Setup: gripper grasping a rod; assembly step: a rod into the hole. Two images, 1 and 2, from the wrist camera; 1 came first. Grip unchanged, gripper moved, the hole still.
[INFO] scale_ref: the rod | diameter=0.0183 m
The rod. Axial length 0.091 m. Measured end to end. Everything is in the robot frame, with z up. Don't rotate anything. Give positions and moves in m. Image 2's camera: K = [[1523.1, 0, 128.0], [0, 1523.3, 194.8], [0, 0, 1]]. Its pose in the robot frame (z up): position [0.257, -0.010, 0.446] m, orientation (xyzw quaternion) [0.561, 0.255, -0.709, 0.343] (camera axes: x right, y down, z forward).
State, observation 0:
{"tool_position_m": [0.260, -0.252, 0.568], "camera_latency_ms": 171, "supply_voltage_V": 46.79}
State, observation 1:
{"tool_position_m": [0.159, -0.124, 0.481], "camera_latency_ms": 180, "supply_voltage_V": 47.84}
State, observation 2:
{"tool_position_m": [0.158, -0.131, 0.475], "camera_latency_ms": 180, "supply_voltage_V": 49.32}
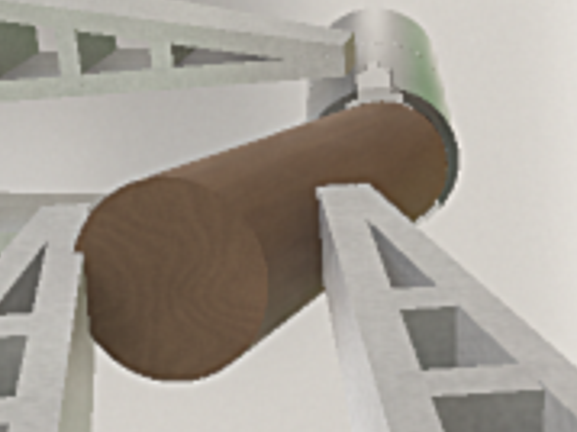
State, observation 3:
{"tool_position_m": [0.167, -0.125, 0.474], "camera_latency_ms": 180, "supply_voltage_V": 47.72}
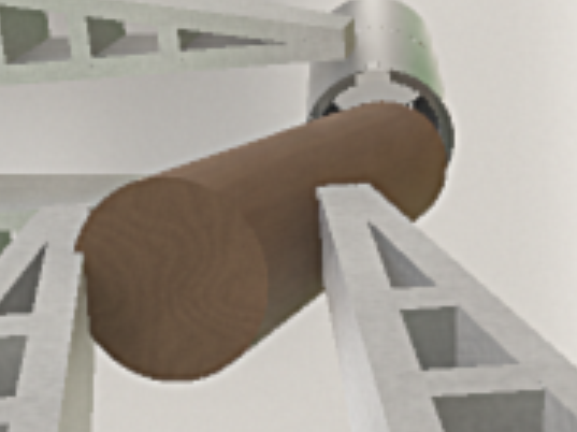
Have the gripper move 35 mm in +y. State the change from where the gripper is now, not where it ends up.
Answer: [0.000, 0.035, 0.000]
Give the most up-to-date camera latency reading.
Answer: 180 ms
